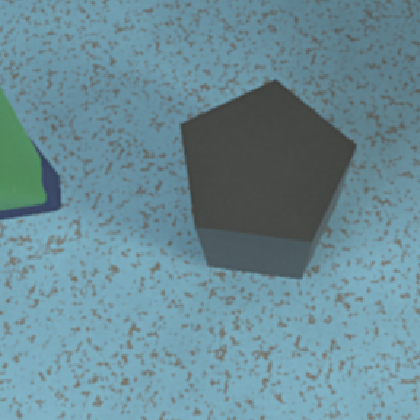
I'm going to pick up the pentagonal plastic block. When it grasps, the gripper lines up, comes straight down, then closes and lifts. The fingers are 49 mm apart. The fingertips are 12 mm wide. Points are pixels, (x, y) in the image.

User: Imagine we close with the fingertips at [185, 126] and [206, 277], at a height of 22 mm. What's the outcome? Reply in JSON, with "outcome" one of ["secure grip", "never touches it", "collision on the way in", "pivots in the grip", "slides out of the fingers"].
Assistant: {"outcome": "secure grip"}
